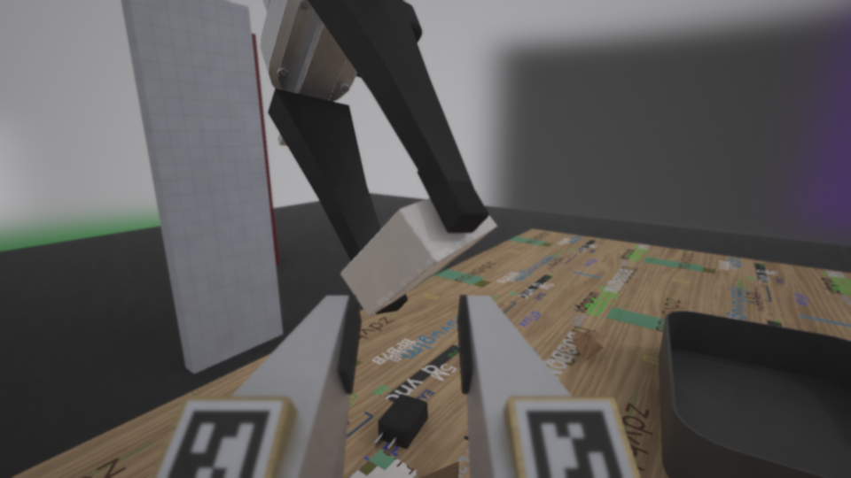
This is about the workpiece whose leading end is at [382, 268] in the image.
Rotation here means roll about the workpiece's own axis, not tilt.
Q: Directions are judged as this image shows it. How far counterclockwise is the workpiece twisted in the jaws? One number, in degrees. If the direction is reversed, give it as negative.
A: -6
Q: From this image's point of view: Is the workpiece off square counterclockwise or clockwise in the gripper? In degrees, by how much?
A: clockwise, 6°
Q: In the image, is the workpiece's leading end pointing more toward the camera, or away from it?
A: toward
